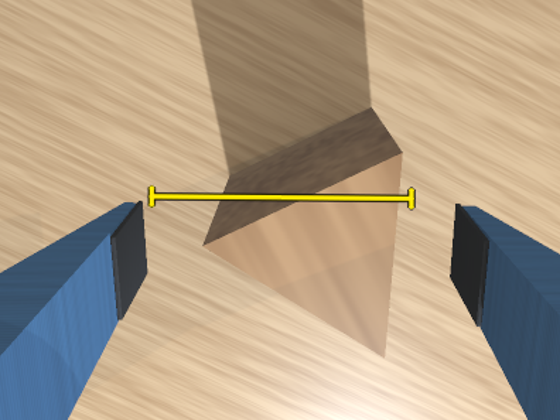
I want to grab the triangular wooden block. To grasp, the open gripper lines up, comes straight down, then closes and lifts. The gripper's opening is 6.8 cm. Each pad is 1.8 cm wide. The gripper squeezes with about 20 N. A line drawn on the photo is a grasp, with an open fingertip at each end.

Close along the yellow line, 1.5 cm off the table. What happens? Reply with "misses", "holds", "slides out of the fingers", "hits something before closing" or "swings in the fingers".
holds
